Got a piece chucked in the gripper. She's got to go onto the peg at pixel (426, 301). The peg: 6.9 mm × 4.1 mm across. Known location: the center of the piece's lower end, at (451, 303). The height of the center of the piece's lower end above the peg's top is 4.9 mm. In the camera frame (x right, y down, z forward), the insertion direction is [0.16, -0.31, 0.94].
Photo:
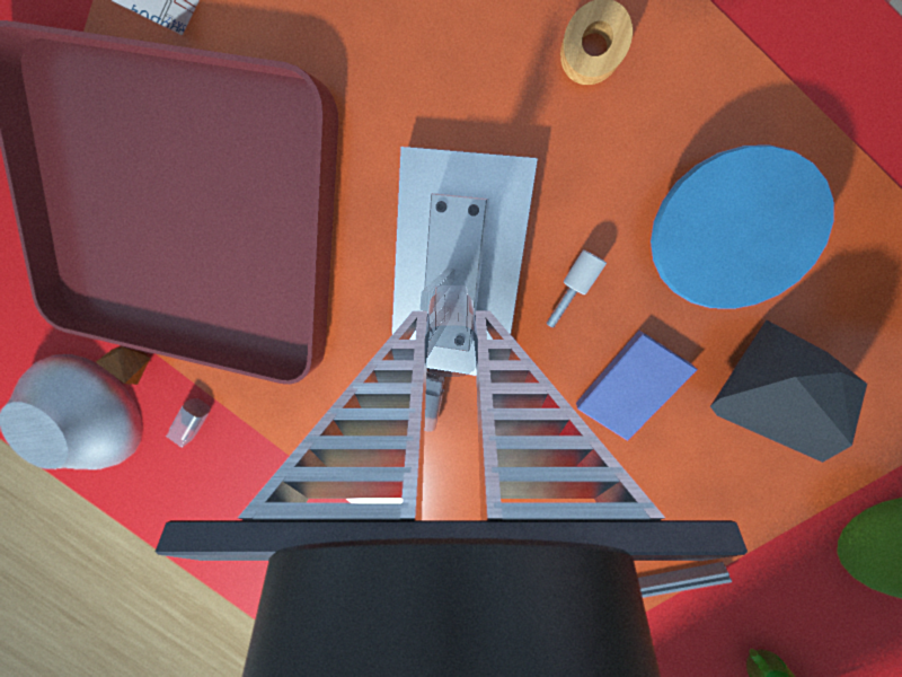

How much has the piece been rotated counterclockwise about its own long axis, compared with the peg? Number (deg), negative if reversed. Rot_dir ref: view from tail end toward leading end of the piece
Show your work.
Across its leading end, its midline runs from (435, 303) to (466, 303)
Matched to the peg, that would run from (435, 302) to (466, 305)
So it's rolled about 5° counterclockwise
Answer: +5

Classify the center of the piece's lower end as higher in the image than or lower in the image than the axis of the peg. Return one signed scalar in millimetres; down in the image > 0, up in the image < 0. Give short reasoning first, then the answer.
Leading end at (451, 303), peg at (426, 301)
Gap along the axis ≈ 4.9 mm
Pushed straight on, it lands at (453, 300)
Its miss has a component of 2.1 px up in the image
Scale that way ≈ 2.74 px/mm
Offset = 2.1 / 2.74 = 0.8 mm
Answer: -0.8

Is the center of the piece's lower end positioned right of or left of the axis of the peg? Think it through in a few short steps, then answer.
Leading end at (451, 303), peg at (426, 301)
Gap along the axis ≈ 4.9 mm
Pushed straight on, it lands at (453, 300)
Its miss has a component of 27.6 px right
Scale that way ≈ 2.77 px/mm
Offset = 27.6 / 2.77 = 10.0 mm
Answer: right

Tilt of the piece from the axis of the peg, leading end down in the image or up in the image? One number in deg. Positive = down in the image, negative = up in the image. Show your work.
Leading end at (451, 303)
30 mm back along its center line: (451, 346)
If it were straight, that would be at (433, 331)
The difference has a component of 14.5 px down in the image
At about 3.5 px/mm, that's 14.5 / 3.5 = 4.1 mm
Its tail end leans asin(4.1 / 30) = 8° that way, so its leading end points up in the image
Answer: -8

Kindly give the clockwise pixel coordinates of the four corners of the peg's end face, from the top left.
(421, 291), (432, 292), (430, 311), (419, 310)

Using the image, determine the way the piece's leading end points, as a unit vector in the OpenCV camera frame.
[0.00, -0.44, 0.90]
